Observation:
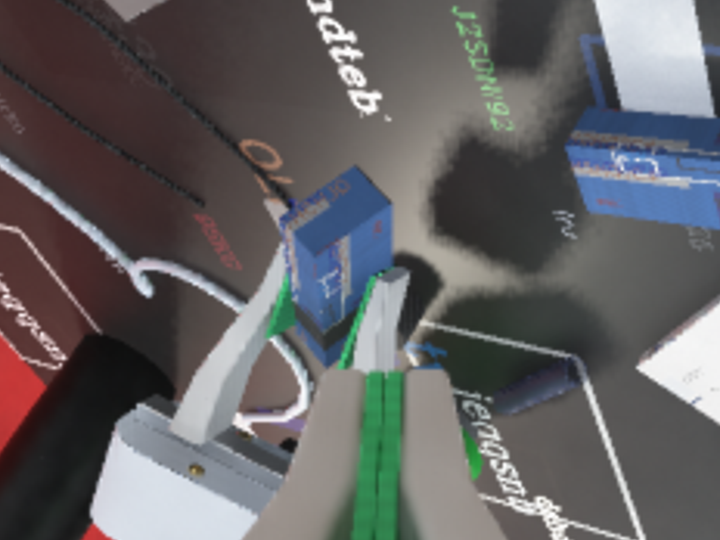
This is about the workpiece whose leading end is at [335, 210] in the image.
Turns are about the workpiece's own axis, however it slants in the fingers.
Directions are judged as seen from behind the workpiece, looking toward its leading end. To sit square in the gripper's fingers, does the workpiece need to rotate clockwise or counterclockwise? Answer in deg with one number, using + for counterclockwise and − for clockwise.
-22
